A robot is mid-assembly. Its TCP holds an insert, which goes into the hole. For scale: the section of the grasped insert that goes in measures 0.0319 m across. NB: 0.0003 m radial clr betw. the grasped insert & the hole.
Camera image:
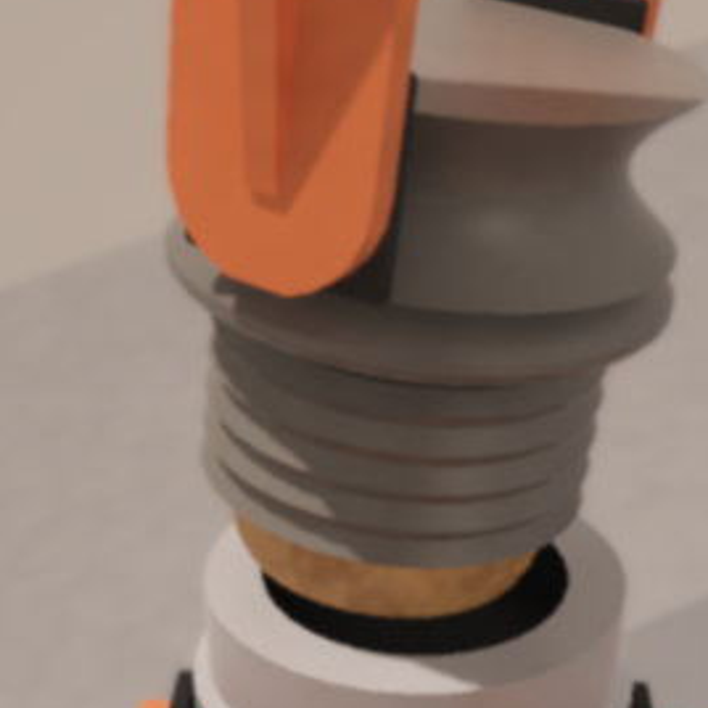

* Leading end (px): (383, 533)
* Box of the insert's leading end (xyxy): [240, 462, 525, 616]
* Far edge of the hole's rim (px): (415, 496)
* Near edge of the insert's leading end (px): (379, 615)
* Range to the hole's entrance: 15.9 cm
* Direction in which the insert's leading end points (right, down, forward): [-0.12, 0.89, 0.45]
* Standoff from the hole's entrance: 3 mm
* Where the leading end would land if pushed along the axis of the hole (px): (383, 560)
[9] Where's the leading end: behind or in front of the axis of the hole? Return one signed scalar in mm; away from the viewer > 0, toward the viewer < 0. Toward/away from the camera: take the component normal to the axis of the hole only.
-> +2
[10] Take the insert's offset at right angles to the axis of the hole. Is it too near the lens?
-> No
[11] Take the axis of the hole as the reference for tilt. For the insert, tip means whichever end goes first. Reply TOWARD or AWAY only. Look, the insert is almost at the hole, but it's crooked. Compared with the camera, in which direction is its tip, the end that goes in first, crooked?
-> AWAY
